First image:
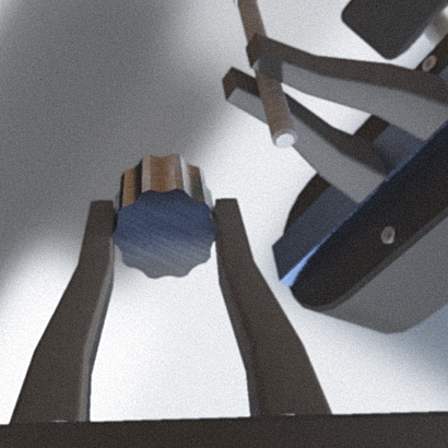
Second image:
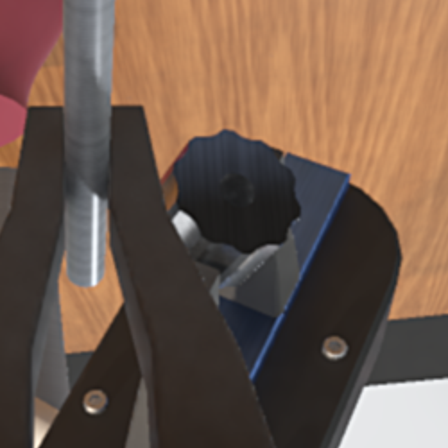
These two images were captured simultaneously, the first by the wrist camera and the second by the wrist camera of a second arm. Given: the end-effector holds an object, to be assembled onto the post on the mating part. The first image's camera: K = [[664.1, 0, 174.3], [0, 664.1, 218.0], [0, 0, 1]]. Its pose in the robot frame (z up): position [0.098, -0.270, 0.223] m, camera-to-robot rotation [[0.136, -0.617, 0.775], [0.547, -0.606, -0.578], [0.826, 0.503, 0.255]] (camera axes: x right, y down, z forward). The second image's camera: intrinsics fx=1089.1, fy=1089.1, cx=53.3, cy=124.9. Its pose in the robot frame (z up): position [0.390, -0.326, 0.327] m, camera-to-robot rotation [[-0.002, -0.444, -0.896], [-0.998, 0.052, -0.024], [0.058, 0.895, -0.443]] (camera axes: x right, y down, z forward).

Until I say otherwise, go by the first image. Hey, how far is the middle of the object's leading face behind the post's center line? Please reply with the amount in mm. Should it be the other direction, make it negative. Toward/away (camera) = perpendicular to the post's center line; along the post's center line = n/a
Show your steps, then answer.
The first image: leading end at (163, 197), post at (285, 141)
The second image: leading end at (237, 189), post at (85, 273)
Let g be the gap along the axis, d the offset away from the first image's camera, and s the offset to the right in the first image
s ≈ -30.2 mm
In the first image it looks 4.8 mm out along the axis: 0.66 g + 0.74 d + 0.11 s = 4.8
In the second image it looks 24.9 mm across the axis (right is positive): 0.78 d - 0.62 s = 24.9
Solving: g = 3.4 mm, d = 7.9 mm
So: 7.9
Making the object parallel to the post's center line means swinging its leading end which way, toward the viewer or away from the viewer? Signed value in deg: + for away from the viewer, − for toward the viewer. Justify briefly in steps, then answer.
If it were straight, the object would be seen about 44° from end-on
It's seen about 26° from end-on
Its rear end leans 44 - 26 = 18° toward the viewer, so its leading end points away from the viewer
So: -18
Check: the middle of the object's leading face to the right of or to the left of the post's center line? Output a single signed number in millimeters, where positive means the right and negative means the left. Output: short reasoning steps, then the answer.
Leading end at (163, 197), post at (285, 141)
Gap along the axis ≈ 3.5 mm
Pushed straight on, it lands at (162, 187)
Its miss has a component of 128.1 px to the left
Scale that way ≈ 4.24 px/mm
Offset = 128.1 / 4.24 = 30.2 mm
So: -30.2
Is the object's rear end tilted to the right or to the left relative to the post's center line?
right
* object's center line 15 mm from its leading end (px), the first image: (165, 227)
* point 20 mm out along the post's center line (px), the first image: (301, 201)
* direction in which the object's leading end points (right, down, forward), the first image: [-0.04, -0.47, 0.88]
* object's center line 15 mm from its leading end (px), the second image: (204, 226)
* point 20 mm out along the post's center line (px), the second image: (84, 338)
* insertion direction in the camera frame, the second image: [-0.02, -0.64, -0.77]
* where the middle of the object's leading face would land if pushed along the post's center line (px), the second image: (239, 177)
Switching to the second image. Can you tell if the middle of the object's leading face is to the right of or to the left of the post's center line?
right
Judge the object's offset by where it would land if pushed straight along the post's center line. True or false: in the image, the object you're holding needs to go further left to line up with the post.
True
